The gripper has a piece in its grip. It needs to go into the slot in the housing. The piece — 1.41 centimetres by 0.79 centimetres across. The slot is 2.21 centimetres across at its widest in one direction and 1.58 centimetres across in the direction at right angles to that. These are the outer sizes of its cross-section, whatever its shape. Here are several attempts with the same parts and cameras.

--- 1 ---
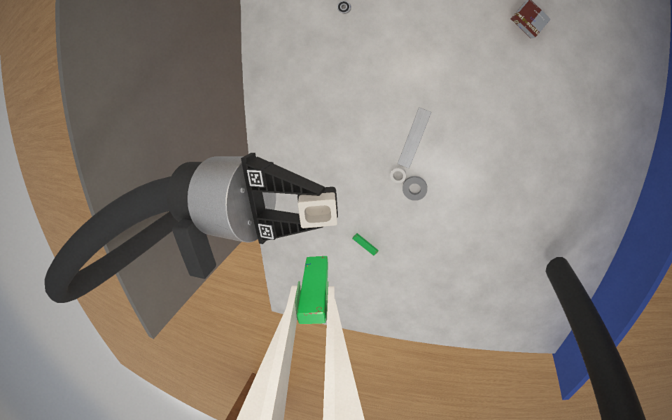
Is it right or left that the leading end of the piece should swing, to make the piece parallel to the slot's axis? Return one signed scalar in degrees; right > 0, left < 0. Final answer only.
-3
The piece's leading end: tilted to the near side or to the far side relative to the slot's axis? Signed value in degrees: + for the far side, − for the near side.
5
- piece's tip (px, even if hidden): (317, 260)

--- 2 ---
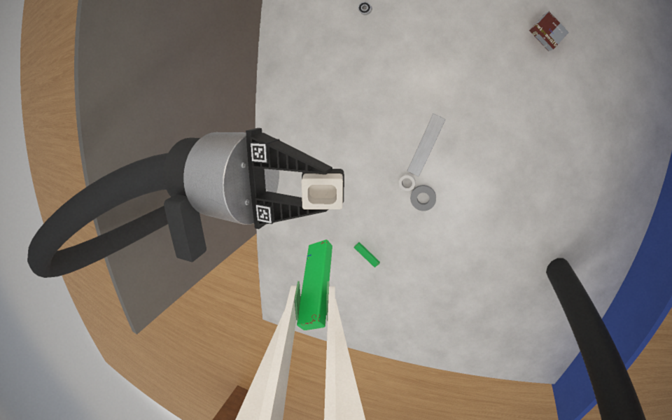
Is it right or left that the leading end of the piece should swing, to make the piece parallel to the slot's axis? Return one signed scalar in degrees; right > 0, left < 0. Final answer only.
-1
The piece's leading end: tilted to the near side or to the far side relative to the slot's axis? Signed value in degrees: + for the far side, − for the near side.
-21
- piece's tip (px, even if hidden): (320, 245)

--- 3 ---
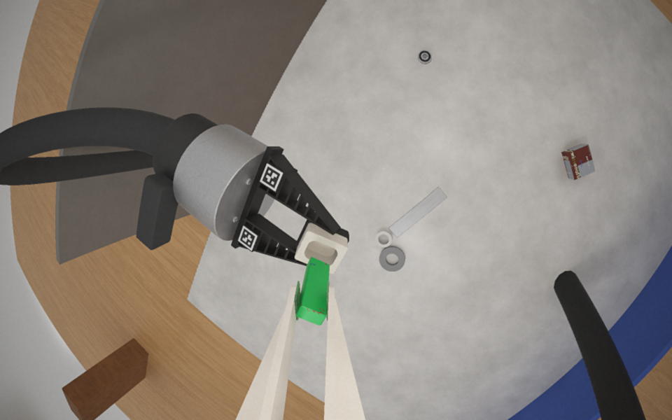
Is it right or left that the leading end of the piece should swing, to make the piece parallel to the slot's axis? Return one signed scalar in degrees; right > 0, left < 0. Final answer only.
-1
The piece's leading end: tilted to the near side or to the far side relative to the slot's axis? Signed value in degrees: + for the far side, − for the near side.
5
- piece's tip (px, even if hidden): (318, 265)

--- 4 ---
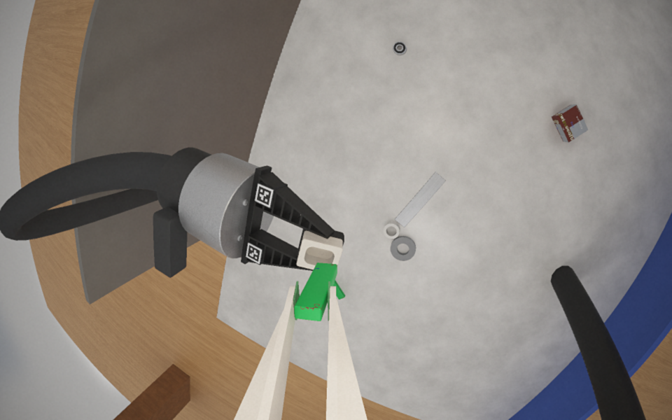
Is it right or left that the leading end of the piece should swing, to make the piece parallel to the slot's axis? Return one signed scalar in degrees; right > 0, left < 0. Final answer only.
-9
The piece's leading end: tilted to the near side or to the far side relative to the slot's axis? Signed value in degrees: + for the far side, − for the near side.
8
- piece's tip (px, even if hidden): (326, 268)

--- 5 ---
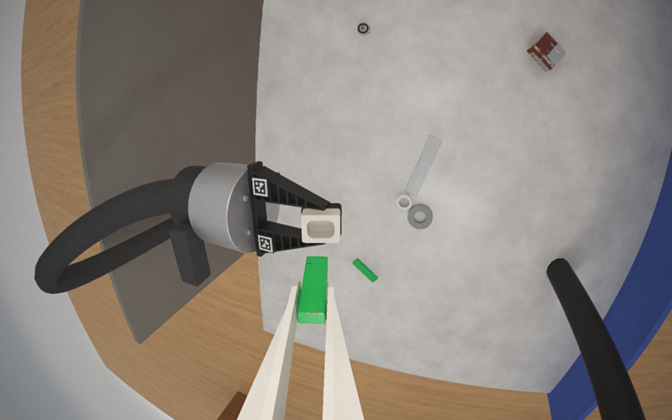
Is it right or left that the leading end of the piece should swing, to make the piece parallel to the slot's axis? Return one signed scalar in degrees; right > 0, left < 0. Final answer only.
0
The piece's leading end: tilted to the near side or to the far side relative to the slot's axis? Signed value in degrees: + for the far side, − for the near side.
0
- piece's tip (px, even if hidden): (317, 260)

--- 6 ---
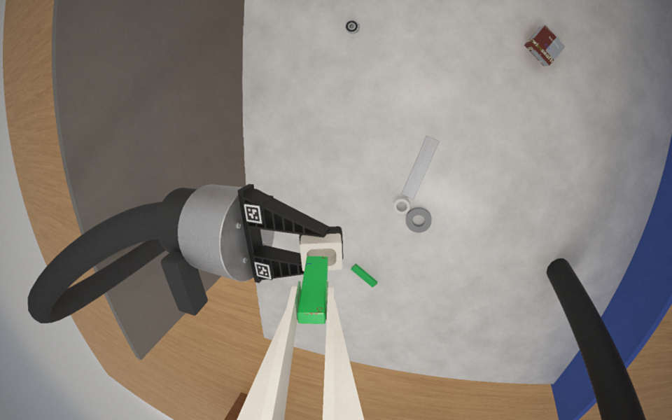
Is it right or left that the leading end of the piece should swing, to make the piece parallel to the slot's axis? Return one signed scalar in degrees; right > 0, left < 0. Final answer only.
-3
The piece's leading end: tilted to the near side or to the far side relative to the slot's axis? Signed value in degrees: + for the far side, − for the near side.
1
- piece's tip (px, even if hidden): (317, 260)

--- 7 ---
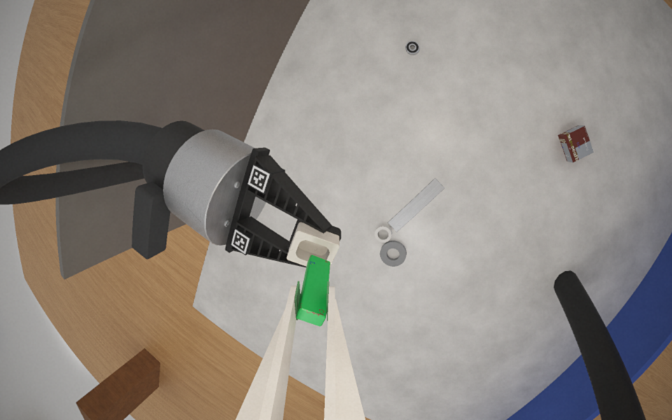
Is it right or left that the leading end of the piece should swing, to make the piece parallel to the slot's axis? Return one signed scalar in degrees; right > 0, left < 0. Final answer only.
-2
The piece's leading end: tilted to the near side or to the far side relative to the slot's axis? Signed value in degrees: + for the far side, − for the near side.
2
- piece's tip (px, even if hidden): (318, 262)
